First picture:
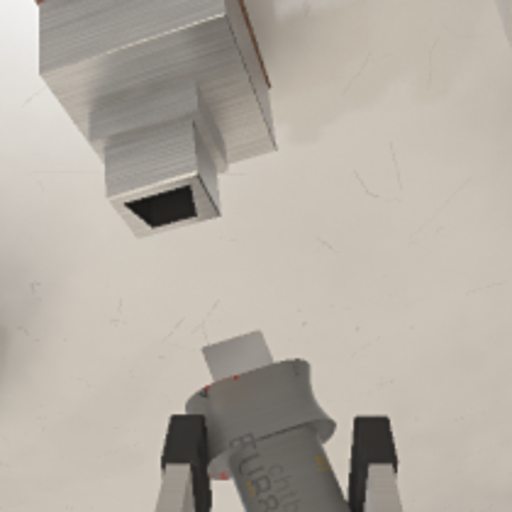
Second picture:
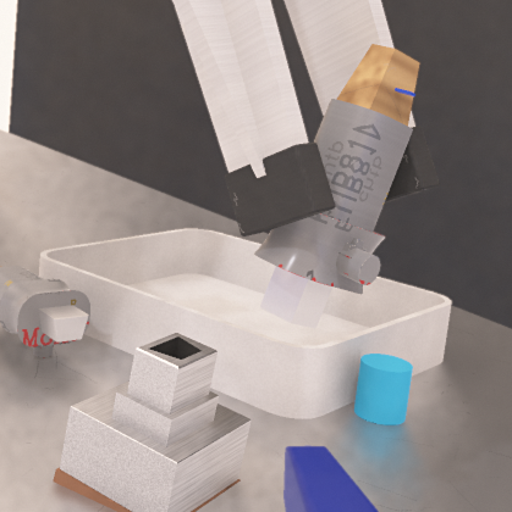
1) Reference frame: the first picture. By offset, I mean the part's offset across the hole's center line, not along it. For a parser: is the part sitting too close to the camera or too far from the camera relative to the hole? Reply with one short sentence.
It is too far from the camera.

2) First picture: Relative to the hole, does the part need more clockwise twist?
No.

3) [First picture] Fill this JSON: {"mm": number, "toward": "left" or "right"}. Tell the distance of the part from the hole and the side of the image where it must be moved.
{"mm": 11.2, "toward": "left"}

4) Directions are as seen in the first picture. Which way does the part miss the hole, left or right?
right

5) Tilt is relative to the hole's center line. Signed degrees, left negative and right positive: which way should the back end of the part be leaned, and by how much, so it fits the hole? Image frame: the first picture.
-14°

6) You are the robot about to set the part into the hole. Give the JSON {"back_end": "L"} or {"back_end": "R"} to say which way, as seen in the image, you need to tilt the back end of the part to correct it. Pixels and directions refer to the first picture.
{"back_end": "L"}
